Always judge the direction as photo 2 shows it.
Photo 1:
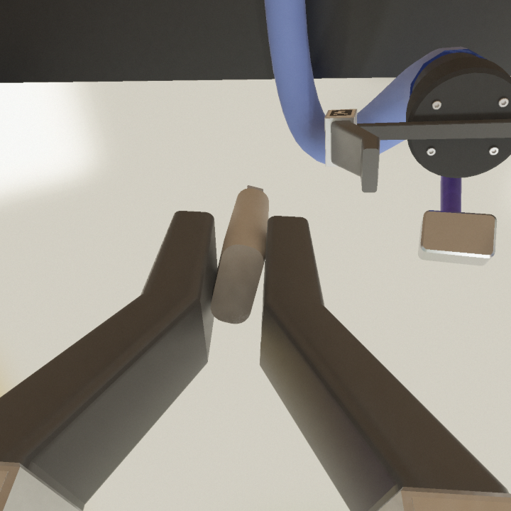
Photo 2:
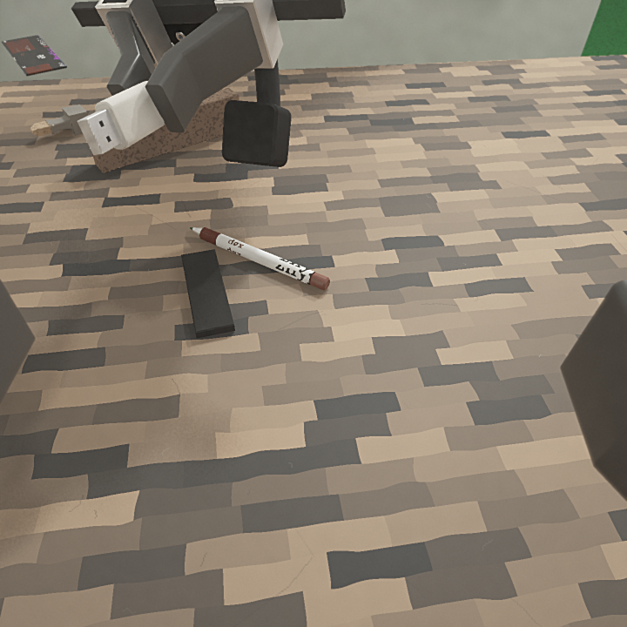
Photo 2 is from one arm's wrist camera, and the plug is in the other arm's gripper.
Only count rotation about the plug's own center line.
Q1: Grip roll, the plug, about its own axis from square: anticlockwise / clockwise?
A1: Anticlockwise
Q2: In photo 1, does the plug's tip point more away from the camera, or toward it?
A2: Away
